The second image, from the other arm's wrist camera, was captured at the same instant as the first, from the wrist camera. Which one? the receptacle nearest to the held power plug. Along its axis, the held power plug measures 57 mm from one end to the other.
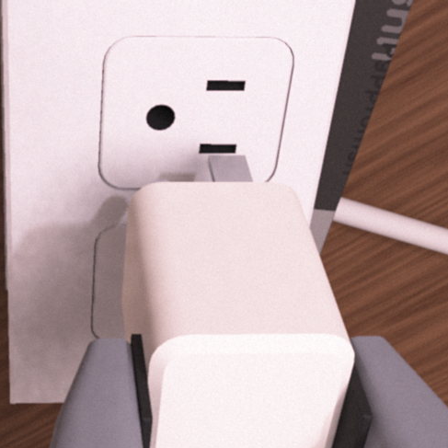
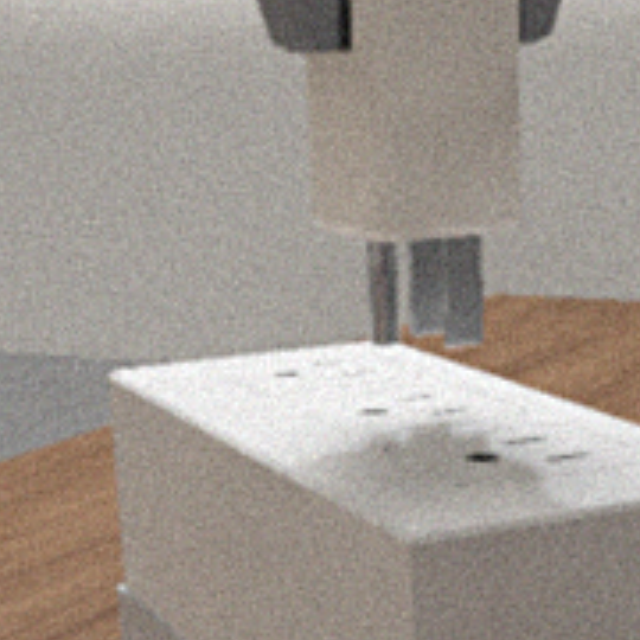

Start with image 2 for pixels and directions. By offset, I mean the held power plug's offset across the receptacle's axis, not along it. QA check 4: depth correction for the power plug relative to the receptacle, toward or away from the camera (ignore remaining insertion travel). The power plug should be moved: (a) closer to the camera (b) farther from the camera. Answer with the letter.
b
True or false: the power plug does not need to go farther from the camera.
False
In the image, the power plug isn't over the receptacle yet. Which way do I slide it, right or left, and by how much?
Left, 2.2 mm
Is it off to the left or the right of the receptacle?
right
